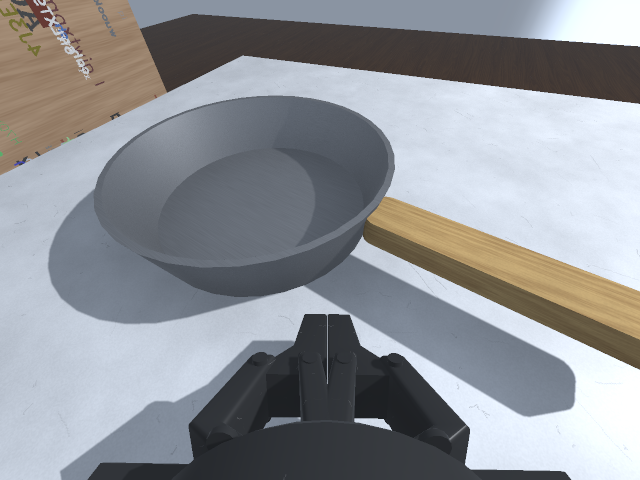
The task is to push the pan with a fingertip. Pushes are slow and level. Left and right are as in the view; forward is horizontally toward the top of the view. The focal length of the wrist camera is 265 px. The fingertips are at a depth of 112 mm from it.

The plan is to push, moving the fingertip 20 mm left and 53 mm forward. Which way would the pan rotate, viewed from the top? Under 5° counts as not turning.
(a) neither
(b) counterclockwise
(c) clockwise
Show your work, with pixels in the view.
The push goes from (327, 330) to (288, 236).
In the view, it goes mostly up.
The center of mass is at (270, 194).
The push's line passes through the center of mass.
Pushing up, through the center of mass, slides it with almost no turn.
Answer: a

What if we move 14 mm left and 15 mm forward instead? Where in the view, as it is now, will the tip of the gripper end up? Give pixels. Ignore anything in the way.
(295, 299)

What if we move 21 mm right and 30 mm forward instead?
(368, 270)

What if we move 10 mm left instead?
(304, 330)

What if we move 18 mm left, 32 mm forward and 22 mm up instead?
(284, 240)
